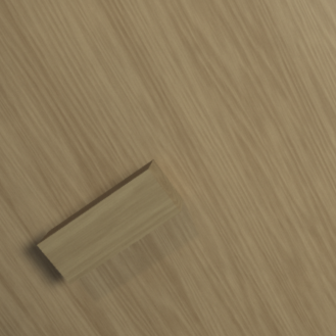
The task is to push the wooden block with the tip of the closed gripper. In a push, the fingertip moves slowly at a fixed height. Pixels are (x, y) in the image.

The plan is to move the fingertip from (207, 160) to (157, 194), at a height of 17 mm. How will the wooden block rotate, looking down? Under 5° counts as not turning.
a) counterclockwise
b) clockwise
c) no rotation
c

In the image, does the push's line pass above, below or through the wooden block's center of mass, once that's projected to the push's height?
Through it

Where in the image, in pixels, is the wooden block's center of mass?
(111, 222)
